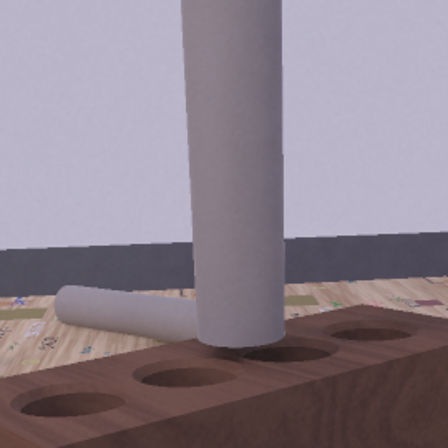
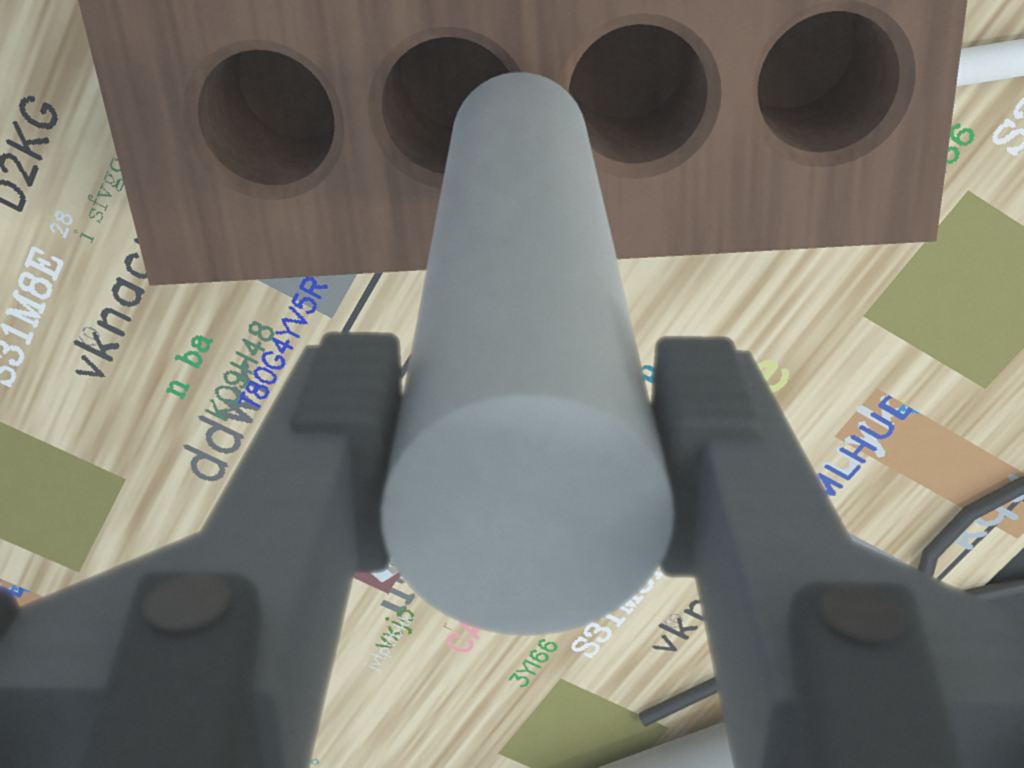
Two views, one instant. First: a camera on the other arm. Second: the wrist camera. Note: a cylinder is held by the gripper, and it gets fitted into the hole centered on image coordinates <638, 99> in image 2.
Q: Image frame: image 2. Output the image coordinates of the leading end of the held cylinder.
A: (519, 140)
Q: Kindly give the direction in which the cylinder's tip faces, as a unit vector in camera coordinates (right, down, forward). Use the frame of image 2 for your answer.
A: [0.00, -0.47, 0.88]
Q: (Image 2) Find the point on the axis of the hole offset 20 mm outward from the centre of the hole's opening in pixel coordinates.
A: (650, 134)
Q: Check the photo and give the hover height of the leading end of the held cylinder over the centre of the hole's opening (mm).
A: 5 mm
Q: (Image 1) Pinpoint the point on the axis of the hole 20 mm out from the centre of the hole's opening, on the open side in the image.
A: (184, 284)
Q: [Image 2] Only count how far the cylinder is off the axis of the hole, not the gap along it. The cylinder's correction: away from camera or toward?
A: Toward the camera.
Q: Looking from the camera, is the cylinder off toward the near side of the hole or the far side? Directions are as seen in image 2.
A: Far side
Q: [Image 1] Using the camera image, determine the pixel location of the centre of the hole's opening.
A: (188, 371)
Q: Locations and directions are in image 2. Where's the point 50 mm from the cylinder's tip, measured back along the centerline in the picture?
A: (521, 253)
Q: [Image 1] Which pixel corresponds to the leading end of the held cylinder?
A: (241, 336)
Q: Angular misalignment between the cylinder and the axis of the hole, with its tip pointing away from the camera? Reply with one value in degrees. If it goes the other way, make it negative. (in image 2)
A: 1
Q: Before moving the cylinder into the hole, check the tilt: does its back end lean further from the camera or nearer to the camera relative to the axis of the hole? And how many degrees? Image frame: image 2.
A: nearer, 1°
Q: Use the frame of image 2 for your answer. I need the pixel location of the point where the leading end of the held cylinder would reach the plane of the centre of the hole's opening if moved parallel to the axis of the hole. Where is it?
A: (519, 132)
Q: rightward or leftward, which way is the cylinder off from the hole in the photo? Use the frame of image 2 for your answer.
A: leftward
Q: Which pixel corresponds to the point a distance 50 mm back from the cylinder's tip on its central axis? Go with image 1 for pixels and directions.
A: (234, 115)
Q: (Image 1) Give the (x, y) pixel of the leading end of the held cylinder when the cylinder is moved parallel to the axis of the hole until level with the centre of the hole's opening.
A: (241, 354)
